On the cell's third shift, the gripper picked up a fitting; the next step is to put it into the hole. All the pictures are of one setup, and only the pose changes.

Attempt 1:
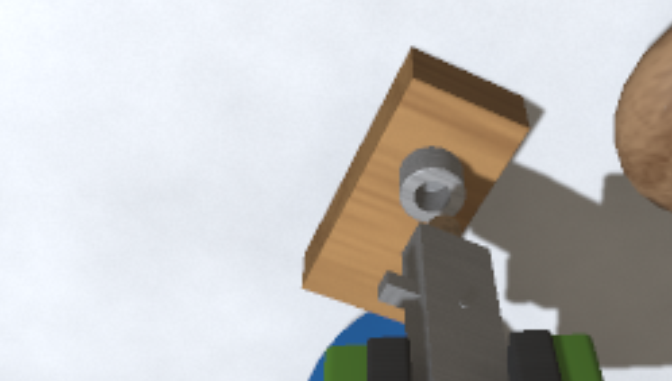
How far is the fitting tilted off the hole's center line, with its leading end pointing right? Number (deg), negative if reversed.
-0.9
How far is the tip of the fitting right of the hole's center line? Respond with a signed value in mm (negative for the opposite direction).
+1.8
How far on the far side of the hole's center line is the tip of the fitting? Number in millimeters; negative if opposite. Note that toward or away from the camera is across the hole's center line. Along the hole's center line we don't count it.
-2.4
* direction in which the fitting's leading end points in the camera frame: [-0.04, -0.65, 0.76]

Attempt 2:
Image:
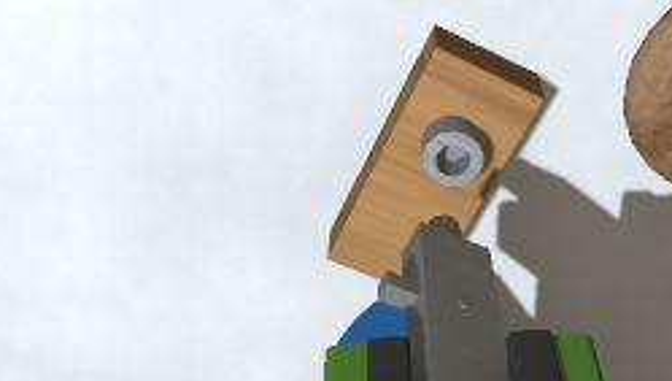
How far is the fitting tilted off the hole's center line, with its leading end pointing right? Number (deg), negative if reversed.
-1.6
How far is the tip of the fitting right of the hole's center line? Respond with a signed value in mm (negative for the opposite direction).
-3.4
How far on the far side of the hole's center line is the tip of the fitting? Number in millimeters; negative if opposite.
-1.6
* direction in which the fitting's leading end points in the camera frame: [-0.04, -0.65, 0.76]

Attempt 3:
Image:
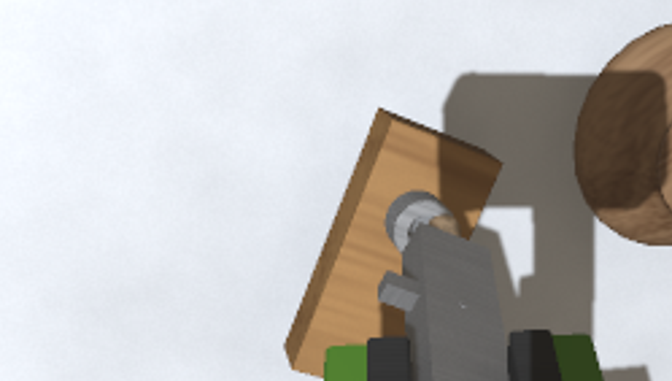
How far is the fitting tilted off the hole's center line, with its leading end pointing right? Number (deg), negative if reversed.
+11.9
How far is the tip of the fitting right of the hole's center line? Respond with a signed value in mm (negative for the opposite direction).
-0.5
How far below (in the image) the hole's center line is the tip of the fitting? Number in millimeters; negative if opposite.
-5.9
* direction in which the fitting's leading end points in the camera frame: [-0.04, -0.65, 0.76]

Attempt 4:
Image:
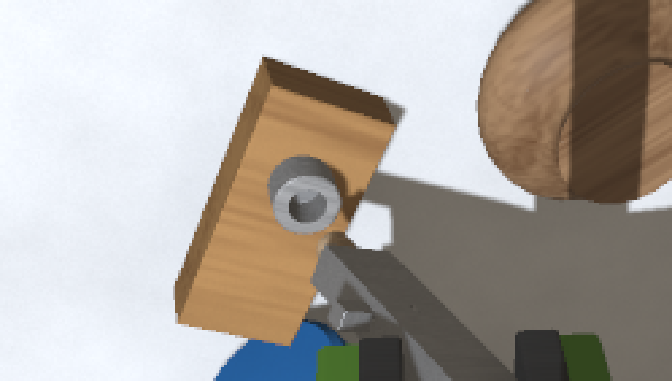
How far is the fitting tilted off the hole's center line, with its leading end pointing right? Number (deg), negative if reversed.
-17.0
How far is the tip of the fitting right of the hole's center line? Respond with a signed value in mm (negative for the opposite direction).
+2.4
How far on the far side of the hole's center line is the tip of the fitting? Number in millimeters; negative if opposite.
+1.1
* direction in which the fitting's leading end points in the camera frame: [-0.52, -0.56, 0.64]

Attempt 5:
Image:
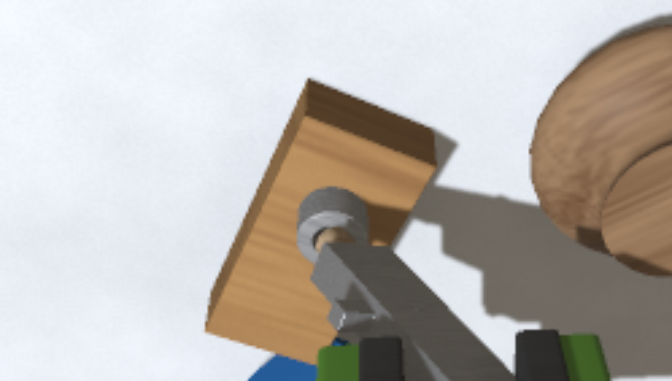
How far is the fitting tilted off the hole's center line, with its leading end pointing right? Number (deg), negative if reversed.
-28.6
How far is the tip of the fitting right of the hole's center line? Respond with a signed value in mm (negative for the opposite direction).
-0.2
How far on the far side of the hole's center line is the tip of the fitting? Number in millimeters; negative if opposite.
-1.6
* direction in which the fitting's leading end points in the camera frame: [-0.52, -0.58, 0.63]

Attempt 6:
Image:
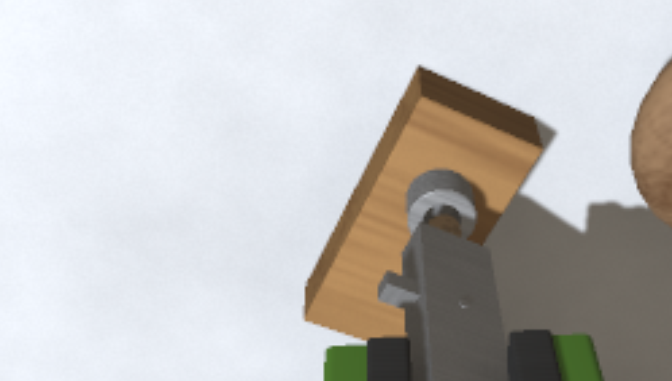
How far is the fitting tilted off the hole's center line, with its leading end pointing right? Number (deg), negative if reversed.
0.0
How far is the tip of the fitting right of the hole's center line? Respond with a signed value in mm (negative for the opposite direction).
0.0
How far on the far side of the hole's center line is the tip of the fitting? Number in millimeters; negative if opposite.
0.0
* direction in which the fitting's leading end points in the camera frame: [-0.04, -0.65, 0.76]

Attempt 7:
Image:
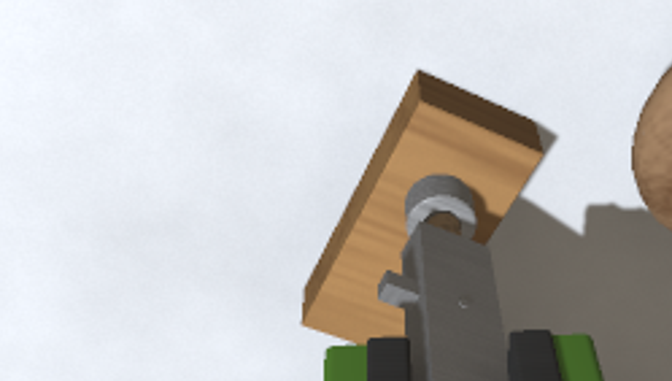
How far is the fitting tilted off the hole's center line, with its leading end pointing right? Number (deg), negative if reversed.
0.0
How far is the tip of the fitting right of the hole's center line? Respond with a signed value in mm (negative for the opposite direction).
+0.3
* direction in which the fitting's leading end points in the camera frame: [-0.05, -0.66, 0.75]

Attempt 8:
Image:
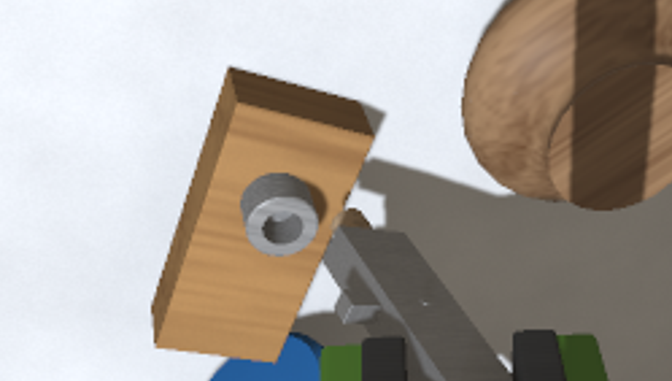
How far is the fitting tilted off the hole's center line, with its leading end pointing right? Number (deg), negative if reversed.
-11.6
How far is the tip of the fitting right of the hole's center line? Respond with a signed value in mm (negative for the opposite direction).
+13.1
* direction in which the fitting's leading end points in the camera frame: [-0.46, -0.66, 0.59]
